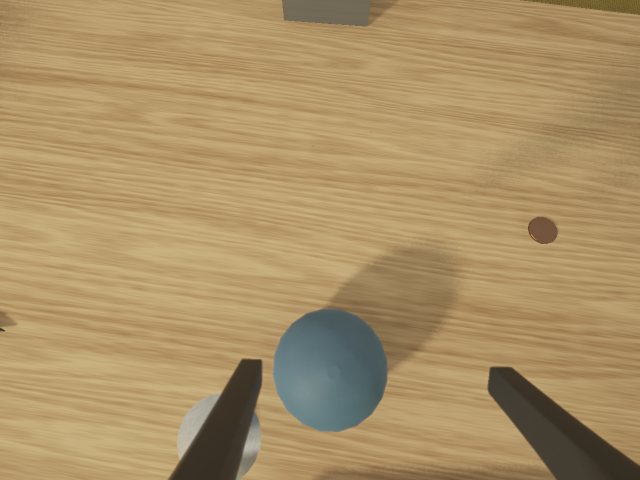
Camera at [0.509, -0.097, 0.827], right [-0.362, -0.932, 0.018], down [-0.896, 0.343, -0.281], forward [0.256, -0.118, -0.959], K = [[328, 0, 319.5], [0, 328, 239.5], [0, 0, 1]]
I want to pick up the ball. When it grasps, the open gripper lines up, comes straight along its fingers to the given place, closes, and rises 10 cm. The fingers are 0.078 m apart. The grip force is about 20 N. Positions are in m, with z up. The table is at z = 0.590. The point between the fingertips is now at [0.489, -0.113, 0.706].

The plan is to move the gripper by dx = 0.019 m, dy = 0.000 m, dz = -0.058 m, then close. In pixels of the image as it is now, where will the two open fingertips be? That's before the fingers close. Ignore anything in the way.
[267, 323] and [415, 328]

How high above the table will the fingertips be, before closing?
0.058 m

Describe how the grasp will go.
It slips out as the fingers close.

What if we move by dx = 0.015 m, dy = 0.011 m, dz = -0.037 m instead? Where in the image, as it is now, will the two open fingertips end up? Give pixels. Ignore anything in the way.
[242, 340] and [411, 345]

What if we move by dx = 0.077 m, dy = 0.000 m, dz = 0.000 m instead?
[201, 180] and [394, 187]

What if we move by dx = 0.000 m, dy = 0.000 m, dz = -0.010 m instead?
[266, 368] and [475, 375]
